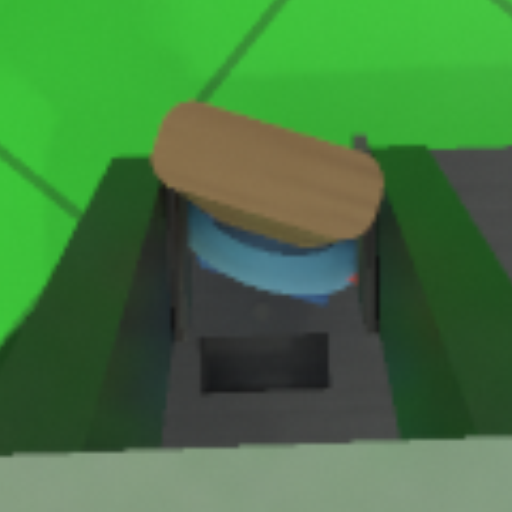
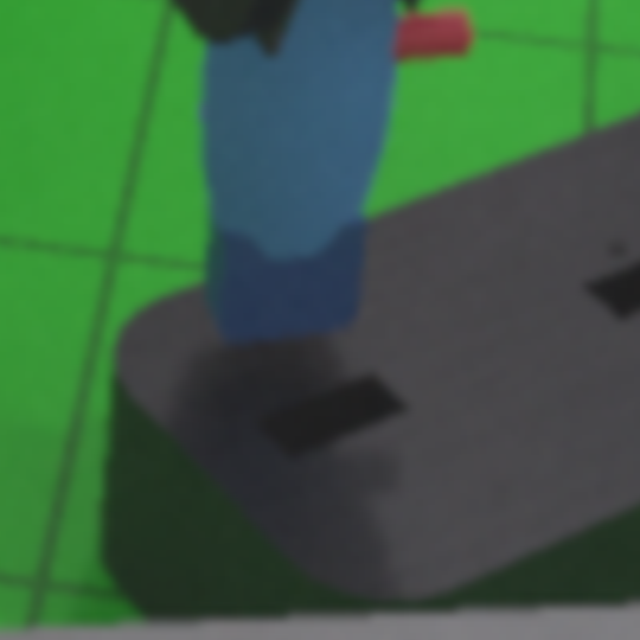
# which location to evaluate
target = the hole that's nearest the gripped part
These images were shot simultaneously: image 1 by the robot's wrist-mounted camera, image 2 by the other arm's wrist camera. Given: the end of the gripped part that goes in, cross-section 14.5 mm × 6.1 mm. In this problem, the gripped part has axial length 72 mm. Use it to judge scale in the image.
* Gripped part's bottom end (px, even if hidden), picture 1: (271, 262)
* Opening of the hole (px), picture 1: (264, 363)
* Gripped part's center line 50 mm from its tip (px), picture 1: (269, 208)
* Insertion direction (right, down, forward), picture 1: [0.04, -0.02, 1.00]
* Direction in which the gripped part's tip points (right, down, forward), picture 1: [0.01, 0.07, 1.00]
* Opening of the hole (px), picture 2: (332, 415)
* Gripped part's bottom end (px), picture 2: (279, 321)
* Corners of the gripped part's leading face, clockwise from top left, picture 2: (212, 313), (330, 300), (346, 329), (226, 344)
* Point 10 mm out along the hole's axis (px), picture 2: (343, 339)
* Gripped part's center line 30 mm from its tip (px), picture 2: (300, 66)
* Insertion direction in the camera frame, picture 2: [-0.03, 0.74, 0.67]
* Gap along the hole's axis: 3.0 mm
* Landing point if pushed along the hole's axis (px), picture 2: (276, 344)
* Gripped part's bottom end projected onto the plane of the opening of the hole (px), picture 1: (272, 262)
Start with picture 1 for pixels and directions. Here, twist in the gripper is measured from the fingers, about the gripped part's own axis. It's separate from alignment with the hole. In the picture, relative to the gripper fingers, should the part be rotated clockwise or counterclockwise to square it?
It should be rotated counterclockwise.
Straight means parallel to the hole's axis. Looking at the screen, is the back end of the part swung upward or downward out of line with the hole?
upward
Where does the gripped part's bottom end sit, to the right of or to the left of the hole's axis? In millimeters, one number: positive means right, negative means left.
0.9
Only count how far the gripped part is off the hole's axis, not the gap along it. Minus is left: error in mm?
0.9 mm
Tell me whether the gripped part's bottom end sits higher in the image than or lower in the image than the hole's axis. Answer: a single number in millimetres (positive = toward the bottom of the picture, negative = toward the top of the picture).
-11.6
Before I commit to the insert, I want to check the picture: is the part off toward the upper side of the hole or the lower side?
It's off toward the upper side in the picture.
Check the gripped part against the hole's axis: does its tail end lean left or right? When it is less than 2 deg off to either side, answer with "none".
none
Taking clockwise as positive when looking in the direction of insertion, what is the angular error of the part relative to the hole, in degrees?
20°
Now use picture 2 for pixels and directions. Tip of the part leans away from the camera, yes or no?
No
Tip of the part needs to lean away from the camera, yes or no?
Yes
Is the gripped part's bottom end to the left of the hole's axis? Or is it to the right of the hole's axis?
Left
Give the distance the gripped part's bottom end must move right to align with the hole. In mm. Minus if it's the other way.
6.6
